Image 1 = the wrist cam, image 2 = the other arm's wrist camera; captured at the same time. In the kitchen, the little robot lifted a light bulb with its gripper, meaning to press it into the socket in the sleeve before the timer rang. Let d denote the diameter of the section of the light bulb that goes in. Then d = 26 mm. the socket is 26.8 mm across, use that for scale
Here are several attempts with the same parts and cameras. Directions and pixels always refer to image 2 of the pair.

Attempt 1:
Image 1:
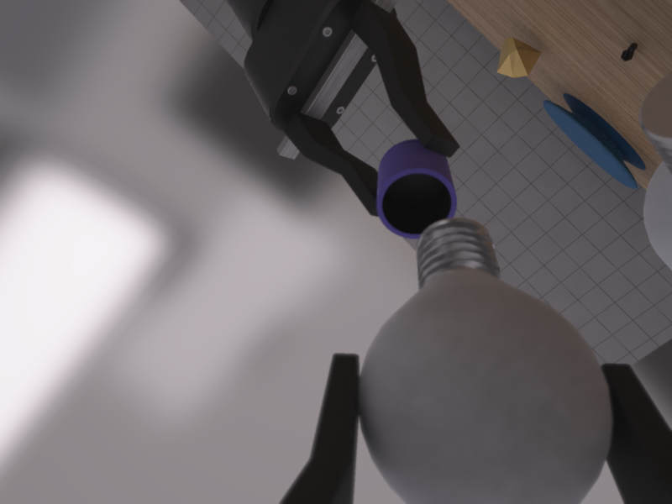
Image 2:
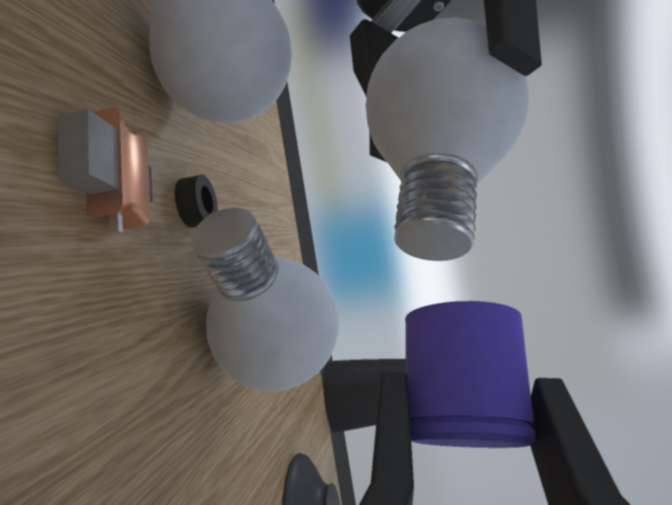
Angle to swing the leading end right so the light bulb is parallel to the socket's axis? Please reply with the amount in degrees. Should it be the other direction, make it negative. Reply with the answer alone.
6
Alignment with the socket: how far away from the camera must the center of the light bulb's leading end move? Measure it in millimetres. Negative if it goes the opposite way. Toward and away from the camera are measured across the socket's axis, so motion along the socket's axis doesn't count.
-8.9
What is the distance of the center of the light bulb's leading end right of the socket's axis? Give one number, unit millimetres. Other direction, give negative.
-7.2
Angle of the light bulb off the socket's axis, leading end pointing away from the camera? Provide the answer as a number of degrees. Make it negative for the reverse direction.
-5
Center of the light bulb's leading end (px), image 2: (433, 243)
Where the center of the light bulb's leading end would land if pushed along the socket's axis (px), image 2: (436, 328)

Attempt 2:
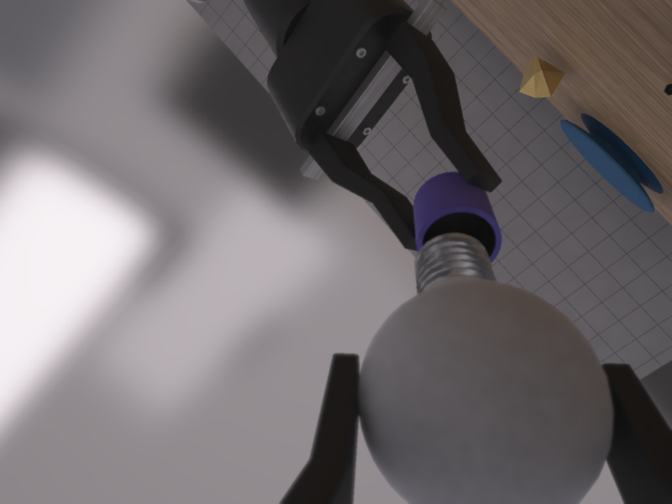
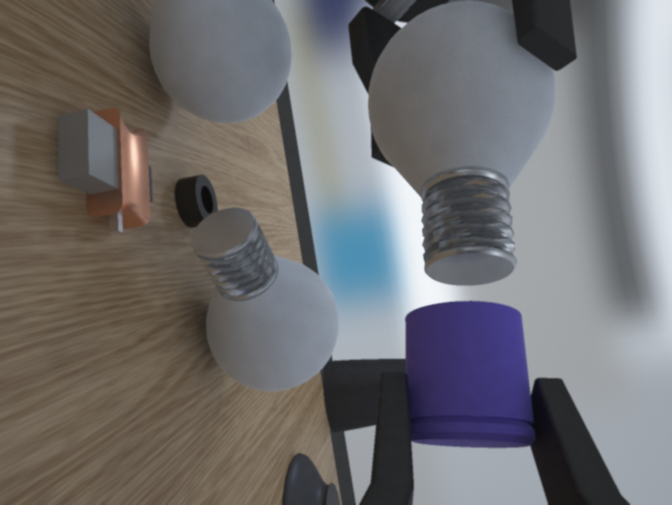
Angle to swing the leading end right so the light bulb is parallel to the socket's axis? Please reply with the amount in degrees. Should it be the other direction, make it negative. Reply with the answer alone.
0
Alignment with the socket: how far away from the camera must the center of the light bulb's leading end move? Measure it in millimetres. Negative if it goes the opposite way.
2.9
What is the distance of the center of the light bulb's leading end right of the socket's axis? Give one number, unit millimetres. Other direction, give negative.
2.8
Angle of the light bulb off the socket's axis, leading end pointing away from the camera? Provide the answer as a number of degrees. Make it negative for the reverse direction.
0
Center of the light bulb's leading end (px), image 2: (469, 270)
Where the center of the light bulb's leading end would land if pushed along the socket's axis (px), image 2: (472, 315)

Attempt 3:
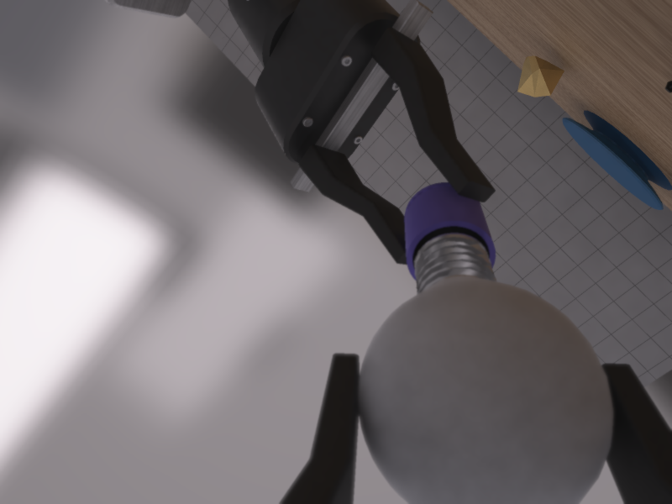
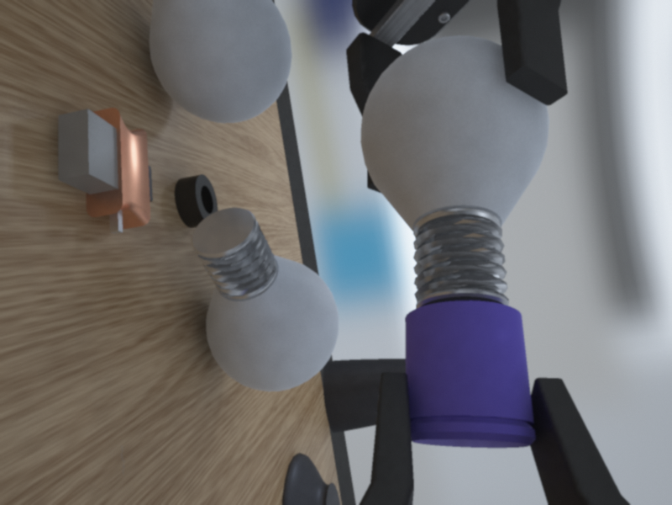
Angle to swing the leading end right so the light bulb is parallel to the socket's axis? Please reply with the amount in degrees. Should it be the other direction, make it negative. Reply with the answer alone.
0
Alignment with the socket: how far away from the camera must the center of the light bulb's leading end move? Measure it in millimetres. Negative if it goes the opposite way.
0.0
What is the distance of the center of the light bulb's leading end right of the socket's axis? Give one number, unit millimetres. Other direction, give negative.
0.0
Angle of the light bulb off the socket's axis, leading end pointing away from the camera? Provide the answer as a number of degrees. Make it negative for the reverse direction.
0
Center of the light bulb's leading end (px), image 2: (461, 310)
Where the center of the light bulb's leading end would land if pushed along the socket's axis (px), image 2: (461, 319)

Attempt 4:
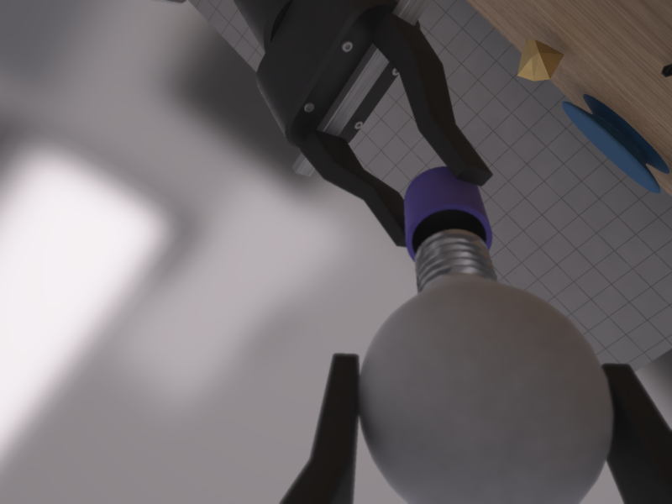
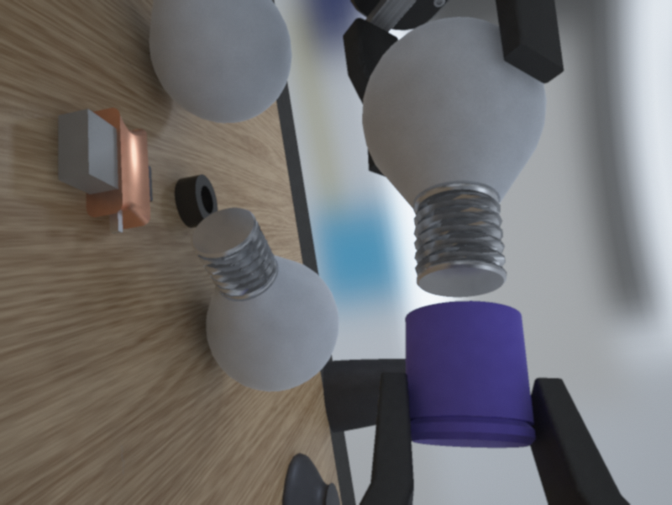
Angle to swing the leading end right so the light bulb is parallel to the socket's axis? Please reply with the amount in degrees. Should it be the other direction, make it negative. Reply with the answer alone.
0
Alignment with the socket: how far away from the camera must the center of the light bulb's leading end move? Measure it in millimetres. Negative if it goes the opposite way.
-0.3
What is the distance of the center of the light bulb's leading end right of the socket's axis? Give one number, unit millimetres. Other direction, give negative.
0.2
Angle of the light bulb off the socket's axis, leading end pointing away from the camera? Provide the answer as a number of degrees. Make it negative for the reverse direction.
0
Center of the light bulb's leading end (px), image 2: (460, 283)
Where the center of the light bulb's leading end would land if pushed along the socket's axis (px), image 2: (462, 319)
